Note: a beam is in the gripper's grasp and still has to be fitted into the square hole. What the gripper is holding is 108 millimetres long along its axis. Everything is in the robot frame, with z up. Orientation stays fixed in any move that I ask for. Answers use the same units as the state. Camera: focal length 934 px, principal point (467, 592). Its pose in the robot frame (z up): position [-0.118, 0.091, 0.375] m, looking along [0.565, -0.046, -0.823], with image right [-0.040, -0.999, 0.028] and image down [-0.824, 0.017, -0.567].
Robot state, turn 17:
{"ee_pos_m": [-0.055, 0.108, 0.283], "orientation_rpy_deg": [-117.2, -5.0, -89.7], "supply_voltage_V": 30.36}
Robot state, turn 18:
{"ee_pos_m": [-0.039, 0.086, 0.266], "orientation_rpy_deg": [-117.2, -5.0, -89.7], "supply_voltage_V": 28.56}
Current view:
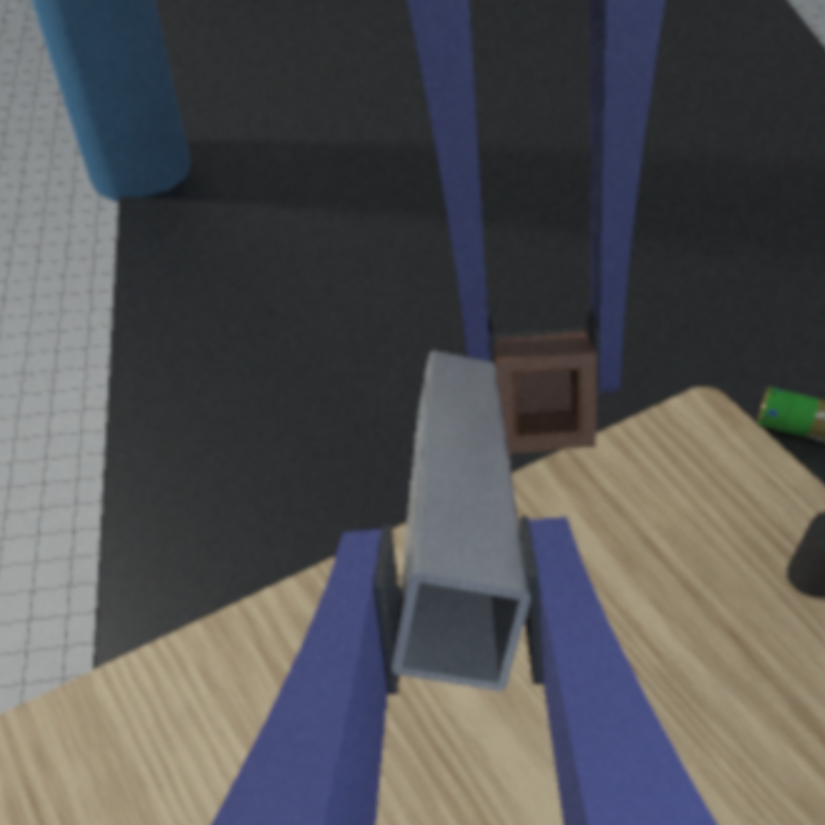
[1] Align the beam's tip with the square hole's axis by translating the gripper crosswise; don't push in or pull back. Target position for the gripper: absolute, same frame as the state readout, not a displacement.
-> [-0.045, 0.063, 0.256]
